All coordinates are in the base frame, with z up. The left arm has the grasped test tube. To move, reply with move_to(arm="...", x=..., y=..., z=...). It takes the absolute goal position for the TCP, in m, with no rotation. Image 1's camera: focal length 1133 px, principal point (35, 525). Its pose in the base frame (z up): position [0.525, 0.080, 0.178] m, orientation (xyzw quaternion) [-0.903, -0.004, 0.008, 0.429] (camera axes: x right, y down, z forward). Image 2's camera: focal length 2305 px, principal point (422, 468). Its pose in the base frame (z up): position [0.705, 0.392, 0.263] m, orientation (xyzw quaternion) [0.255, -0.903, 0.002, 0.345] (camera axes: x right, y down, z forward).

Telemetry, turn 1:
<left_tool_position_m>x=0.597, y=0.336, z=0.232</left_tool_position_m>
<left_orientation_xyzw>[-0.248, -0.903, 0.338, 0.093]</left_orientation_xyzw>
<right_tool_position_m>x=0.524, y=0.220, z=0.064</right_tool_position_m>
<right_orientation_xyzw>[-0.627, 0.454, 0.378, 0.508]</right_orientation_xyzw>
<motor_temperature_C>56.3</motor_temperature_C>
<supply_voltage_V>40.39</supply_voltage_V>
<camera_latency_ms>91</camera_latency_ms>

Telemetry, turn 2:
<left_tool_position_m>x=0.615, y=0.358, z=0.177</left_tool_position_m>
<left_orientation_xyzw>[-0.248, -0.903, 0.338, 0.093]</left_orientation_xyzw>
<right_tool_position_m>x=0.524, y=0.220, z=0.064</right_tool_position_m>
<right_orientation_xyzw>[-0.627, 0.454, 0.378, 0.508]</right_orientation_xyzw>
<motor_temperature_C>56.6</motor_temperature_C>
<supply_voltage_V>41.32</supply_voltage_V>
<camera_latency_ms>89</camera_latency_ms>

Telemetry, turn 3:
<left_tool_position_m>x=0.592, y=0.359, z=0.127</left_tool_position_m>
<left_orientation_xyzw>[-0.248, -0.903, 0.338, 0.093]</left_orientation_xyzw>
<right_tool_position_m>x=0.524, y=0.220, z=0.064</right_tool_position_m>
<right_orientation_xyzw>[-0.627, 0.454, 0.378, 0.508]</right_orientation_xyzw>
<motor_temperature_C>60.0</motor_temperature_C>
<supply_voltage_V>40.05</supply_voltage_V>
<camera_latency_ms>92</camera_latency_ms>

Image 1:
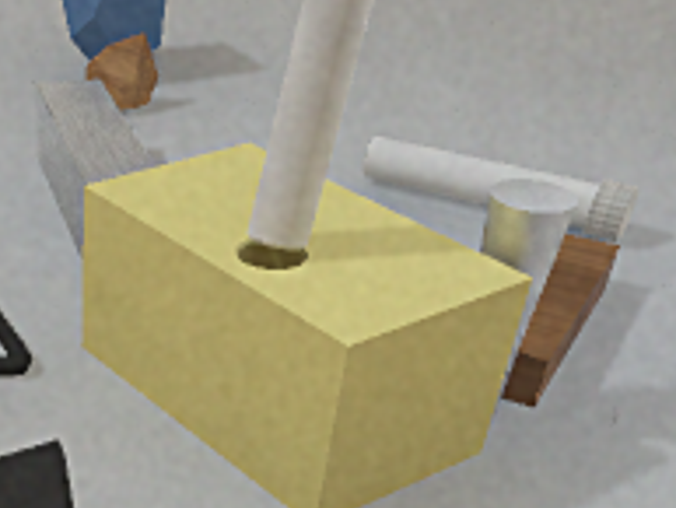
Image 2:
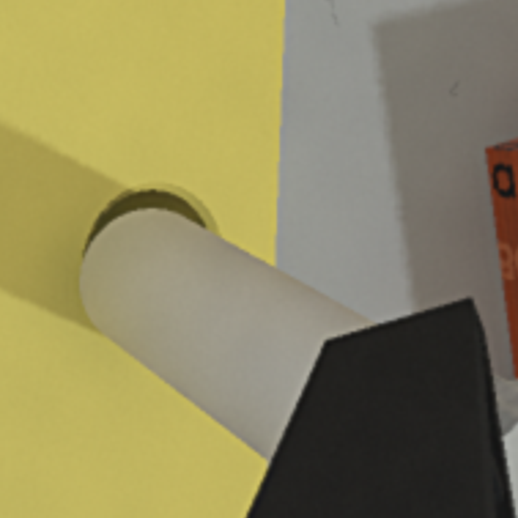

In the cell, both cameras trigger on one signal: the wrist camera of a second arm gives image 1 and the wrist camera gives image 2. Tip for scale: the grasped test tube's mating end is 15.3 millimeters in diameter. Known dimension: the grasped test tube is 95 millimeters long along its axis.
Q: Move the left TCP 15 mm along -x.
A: move_to(arm="left", x=0.577, y=0.359, z=0.127)
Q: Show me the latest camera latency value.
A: 92 ms
